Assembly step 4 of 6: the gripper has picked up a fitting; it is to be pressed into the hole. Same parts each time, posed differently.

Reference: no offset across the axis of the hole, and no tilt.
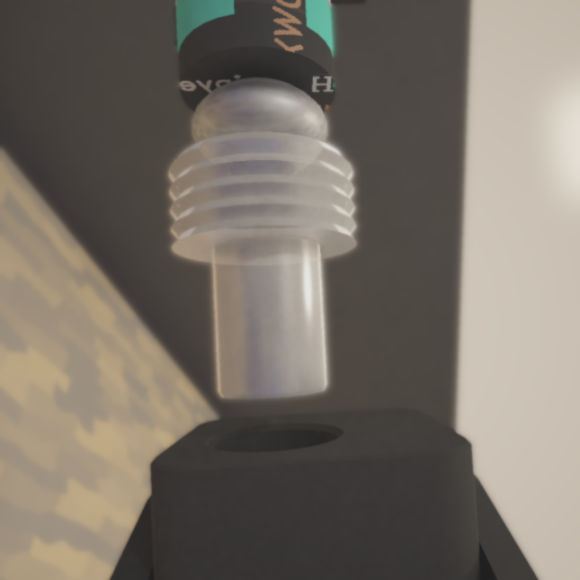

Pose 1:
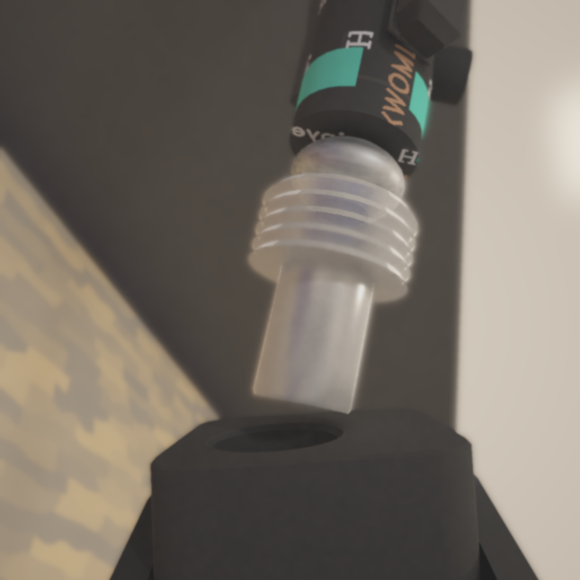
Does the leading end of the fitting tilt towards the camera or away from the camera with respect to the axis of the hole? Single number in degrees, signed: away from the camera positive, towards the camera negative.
-8

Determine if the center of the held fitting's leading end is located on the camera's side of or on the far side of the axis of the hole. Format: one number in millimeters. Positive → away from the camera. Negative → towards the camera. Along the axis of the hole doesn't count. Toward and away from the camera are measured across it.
5

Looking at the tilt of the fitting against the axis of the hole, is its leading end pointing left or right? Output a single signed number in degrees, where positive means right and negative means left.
-15
